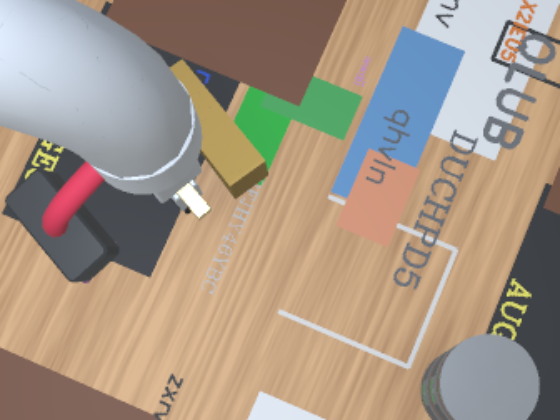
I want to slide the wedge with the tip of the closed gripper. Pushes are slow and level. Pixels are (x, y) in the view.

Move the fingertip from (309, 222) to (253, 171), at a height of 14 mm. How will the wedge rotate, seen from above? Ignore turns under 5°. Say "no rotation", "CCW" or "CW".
no rotation
